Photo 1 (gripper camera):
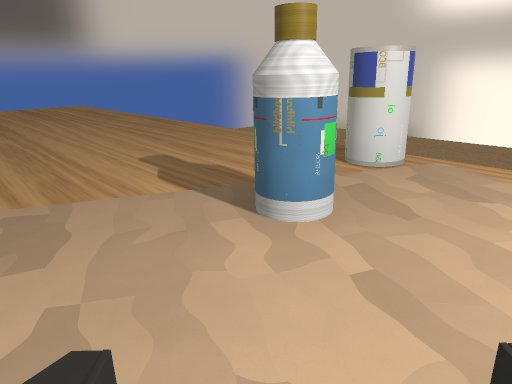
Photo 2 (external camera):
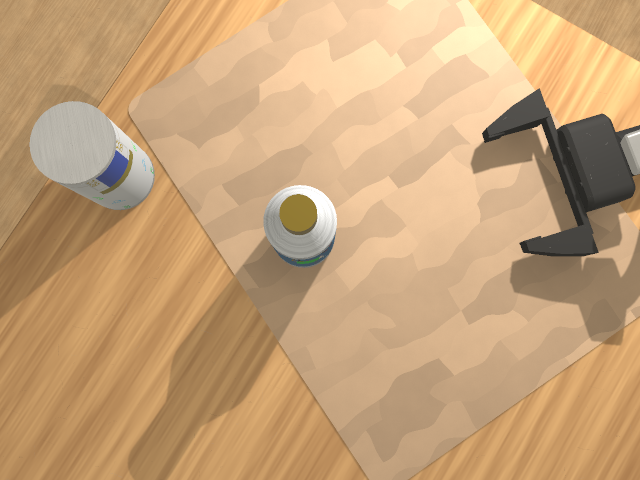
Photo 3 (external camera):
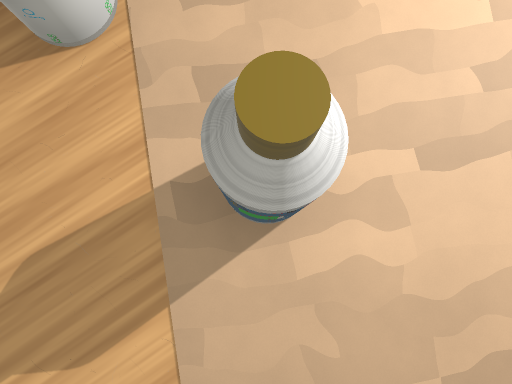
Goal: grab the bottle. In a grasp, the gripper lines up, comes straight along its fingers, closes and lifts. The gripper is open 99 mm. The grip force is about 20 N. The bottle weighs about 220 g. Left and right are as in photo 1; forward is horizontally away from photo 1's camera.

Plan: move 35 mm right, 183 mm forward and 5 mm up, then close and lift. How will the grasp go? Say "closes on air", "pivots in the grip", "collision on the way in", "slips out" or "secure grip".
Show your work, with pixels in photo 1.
Open fingertips: (252, 173) and (387, 170)
Their height above the table: 29 mm
Way in: clear.
The fingers overlap it by 24 mm from their tips.
Width at the pads: 56 mm
Once gripped, the pads press on it about 15° from head-on.
Weight: about 220 g
Center of mass: (294, 132)
The pads can hold that.
Answer: secure grip

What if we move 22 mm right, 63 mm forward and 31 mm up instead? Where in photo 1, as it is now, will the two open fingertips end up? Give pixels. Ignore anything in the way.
(217, 188) and (465, 183)

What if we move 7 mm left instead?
(88, 374) and (464, 368)

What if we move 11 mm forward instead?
(129, 345) and (469, 339)

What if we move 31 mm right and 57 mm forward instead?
(240, 265) and (482, 260)
